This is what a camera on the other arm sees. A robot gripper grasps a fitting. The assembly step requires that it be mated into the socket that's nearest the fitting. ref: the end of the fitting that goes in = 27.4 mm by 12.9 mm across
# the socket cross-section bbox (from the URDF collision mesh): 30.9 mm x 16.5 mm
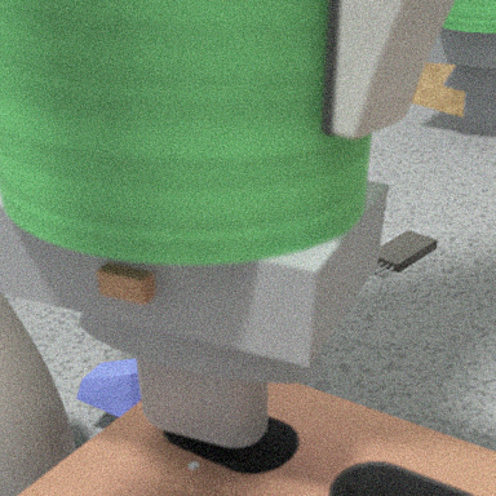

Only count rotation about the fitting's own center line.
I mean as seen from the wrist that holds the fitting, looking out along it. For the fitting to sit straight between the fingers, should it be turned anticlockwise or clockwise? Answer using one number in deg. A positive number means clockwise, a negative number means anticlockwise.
14
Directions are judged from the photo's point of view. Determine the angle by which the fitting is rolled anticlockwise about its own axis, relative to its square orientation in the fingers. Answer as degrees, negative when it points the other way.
14
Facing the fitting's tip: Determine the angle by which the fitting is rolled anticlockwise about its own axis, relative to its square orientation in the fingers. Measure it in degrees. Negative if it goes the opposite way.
-14
